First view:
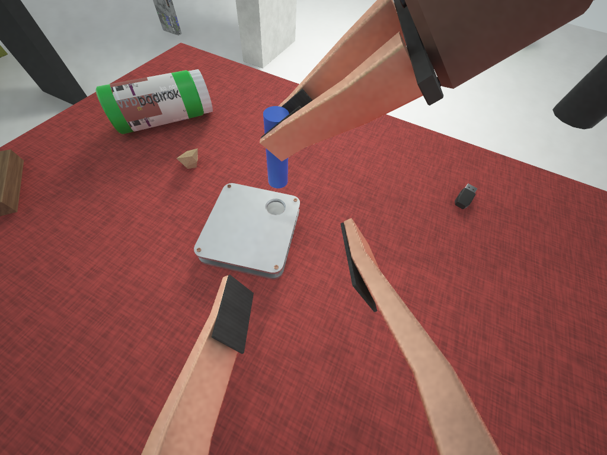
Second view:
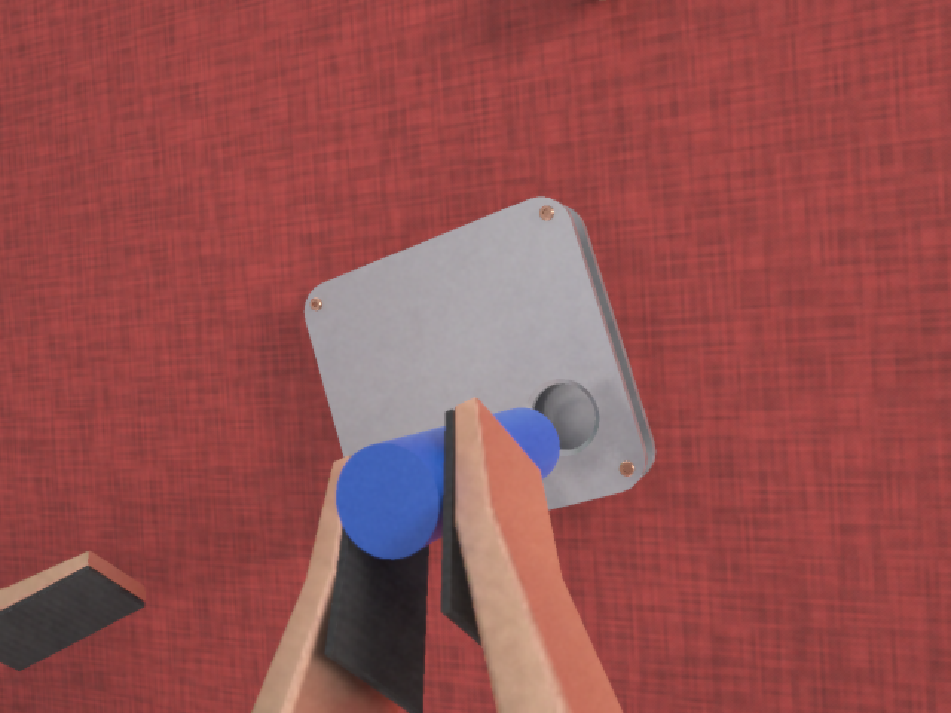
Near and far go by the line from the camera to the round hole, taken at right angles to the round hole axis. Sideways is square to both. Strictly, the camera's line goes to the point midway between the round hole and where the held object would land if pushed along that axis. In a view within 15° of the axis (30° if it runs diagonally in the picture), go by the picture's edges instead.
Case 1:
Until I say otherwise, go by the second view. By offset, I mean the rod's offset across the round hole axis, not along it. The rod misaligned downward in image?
Yes

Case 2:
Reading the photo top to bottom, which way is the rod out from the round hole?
Toward the bottom

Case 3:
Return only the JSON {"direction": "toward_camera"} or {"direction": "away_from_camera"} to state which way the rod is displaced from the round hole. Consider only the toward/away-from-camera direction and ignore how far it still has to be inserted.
{"direction": "toward_camera"}

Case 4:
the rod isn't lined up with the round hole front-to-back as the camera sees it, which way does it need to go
back, away from the camera

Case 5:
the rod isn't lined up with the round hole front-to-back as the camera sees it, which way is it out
forward, toward the camera
